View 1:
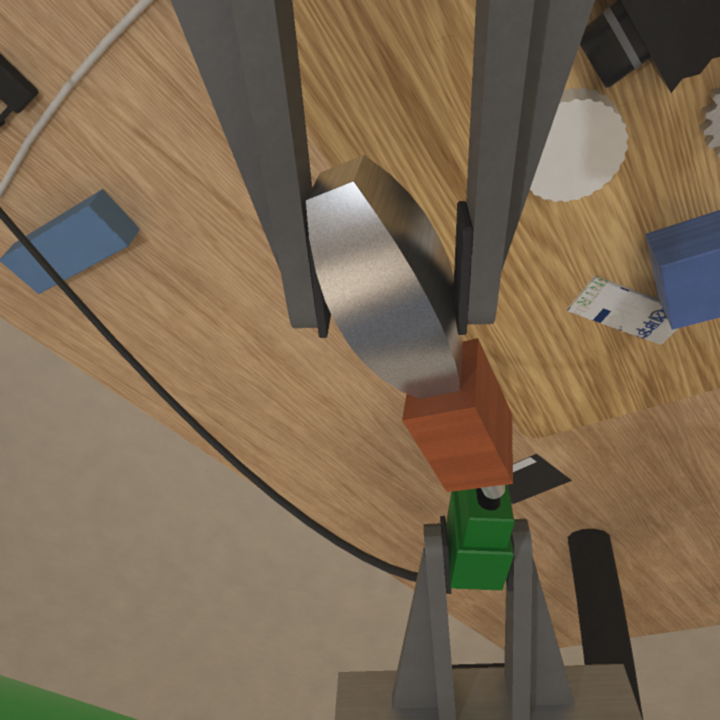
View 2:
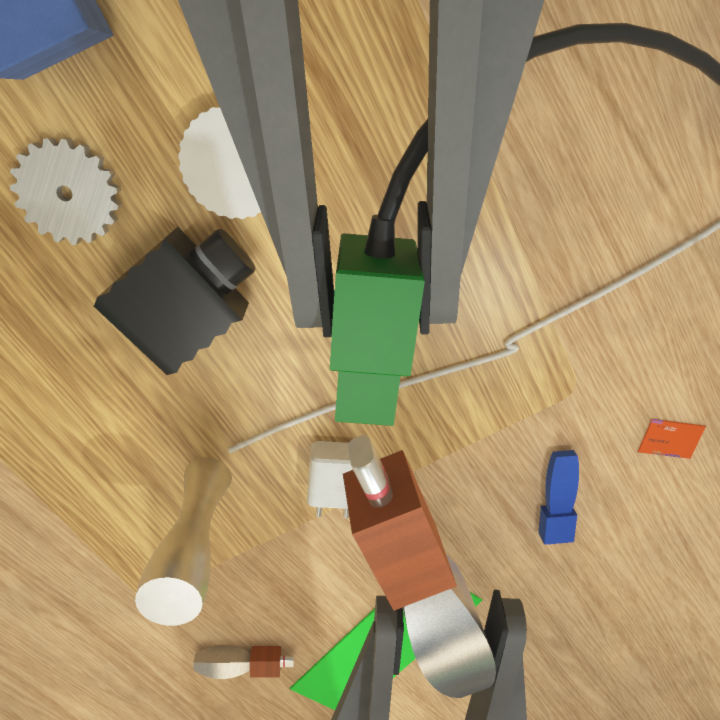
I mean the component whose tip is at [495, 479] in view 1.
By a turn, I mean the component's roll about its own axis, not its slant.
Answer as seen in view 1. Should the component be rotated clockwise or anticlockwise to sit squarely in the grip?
Anticlockwise
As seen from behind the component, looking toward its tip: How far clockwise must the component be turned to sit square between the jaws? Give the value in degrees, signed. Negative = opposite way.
-8
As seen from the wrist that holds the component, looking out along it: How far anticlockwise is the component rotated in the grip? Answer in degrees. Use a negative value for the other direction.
-8
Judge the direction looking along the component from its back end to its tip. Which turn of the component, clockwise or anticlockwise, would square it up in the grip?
Anticlockwise
